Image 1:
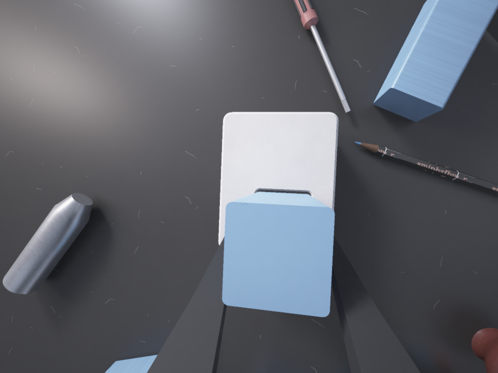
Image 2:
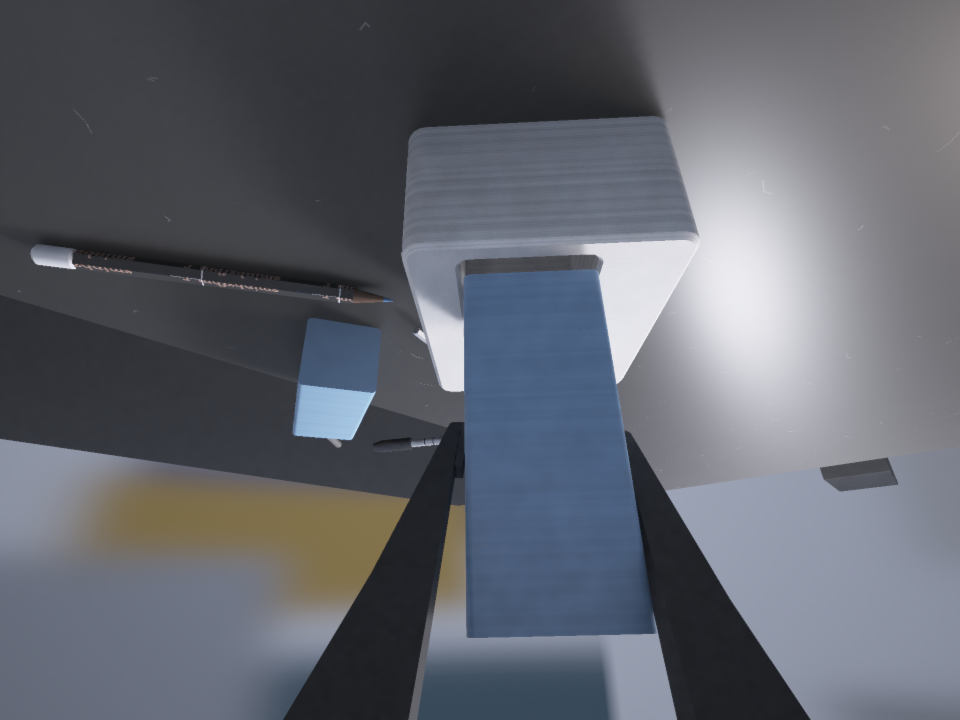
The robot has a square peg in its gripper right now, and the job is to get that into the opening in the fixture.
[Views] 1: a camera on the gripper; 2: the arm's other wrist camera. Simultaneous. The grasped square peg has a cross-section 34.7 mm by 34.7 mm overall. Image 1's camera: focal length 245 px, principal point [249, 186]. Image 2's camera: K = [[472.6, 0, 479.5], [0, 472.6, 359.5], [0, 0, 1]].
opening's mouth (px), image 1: [282, 218]
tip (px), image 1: [281, 219]
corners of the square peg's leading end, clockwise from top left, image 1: [256, 191], [310, 194], [308, 248], [253, 244]
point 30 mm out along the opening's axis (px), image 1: [280, 226]
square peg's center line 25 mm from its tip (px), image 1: [280, 226]
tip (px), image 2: [527, 308]
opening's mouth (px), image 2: [526, 299]
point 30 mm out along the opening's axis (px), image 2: [533, 395]
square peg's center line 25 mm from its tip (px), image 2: [533, 389]
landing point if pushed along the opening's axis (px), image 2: [526, 298]
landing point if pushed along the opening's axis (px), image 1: [281, 219]
